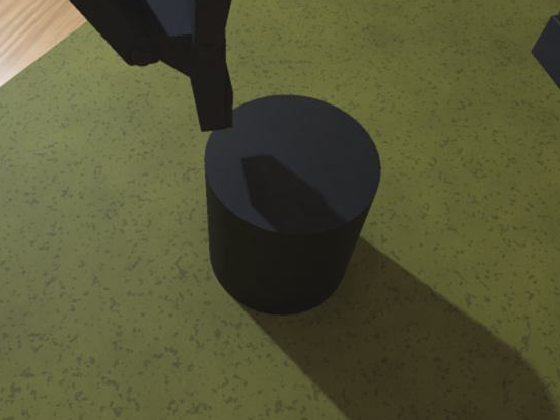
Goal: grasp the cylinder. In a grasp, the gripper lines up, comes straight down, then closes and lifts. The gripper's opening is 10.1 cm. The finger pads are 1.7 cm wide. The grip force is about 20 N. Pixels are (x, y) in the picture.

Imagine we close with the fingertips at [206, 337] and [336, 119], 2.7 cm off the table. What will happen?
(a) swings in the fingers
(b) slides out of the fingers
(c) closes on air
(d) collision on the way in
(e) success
e
